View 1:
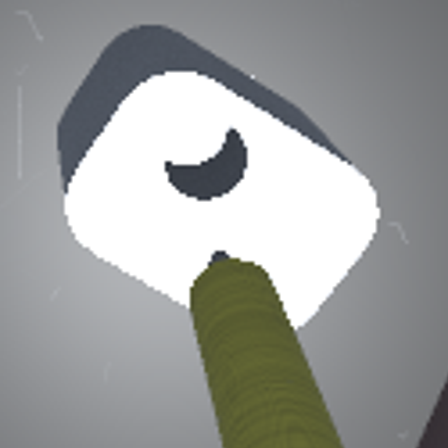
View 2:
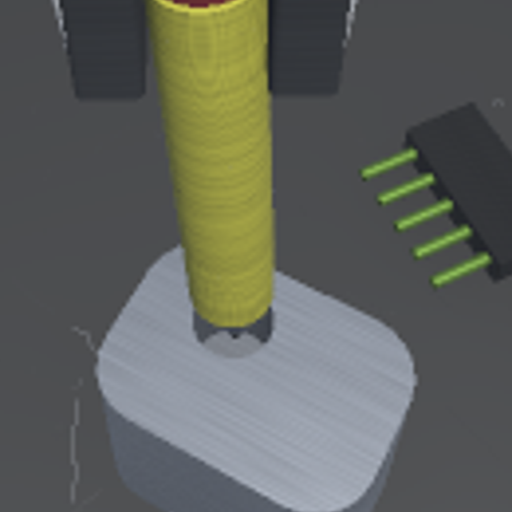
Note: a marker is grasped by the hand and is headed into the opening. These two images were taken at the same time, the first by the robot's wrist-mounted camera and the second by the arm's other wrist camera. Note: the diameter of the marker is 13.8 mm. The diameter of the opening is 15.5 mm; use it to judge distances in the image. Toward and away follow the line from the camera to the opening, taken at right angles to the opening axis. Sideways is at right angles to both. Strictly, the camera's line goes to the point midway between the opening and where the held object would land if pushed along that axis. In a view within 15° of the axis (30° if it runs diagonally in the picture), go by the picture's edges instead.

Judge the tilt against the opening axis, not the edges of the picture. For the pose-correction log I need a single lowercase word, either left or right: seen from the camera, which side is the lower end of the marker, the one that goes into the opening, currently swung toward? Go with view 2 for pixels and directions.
right
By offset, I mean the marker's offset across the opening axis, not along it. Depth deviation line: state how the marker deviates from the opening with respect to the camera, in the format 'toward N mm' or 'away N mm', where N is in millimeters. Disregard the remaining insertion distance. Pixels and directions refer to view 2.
toward 11 mm
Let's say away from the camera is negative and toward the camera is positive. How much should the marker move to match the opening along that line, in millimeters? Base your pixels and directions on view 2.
-11 mm
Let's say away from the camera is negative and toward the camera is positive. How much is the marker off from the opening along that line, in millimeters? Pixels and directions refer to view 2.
+11 mm
